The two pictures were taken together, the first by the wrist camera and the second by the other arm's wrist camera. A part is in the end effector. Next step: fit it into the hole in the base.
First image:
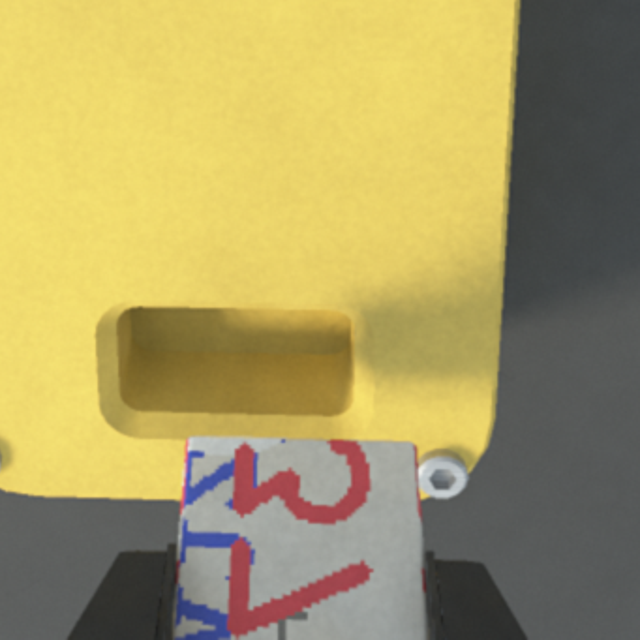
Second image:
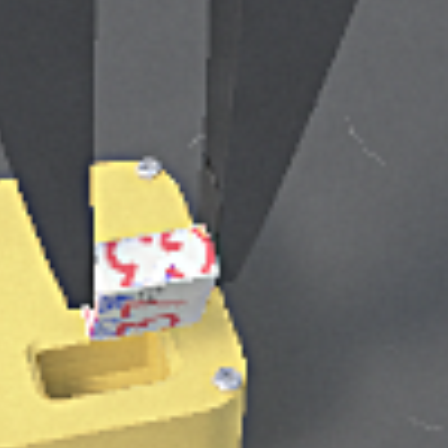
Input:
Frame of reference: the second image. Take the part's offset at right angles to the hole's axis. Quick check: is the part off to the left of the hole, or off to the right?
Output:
It's off to the right.
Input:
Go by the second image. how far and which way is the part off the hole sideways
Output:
7 mm right
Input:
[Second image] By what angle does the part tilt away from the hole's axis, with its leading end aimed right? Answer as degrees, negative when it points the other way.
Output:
-5
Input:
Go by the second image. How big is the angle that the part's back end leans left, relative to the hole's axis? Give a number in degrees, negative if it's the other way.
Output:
-5
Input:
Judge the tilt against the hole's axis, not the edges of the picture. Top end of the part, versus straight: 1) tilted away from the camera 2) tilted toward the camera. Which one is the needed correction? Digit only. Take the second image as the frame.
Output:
1
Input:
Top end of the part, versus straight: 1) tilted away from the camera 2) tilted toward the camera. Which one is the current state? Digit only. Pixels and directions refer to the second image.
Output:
2
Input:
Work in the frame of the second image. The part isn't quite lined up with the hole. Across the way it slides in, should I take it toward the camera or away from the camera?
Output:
toward
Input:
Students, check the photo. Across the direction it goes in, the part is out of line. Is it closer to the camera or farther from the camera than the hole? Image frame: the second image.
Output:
Farther
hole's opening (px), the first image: (234, 373)
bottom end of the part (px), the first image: (300, 462)
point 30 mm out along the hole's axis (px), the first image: (218, 585)
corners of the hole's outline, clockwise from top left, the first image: (113, 316), (356, 321), (354, 428), (118, 422)
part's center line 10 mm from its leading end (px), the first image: (300, 563)
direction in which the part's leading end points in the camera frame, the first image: [0.05, -0.66, 0.75]
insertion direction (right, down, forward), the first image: [0.06, -0.33, 0.94]
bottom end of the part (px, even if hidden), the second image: (139, 309)
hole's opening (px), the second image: (103, 358)
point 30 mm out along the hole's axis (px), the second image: (103, 251)
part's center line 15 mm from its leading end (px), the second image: (148, 280)
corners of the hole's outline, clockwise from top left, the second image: (33, 345), (157, 322), (174, 372), (47, 395)
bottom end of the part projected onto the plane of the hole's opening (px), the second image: (138, 354)
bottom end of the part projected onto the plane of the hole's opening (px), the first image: (301, 379)
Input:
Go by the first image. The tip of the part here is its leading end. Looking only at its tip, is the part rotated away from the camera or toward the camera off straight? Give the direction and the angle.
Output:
Toward the camera, 22°
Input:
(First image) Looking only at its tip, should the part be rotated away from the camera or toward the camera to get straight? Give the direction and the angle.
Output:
Away from the camera, 22°
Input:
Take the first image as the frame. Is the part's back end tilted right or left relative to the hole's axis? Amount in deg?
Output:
1° right
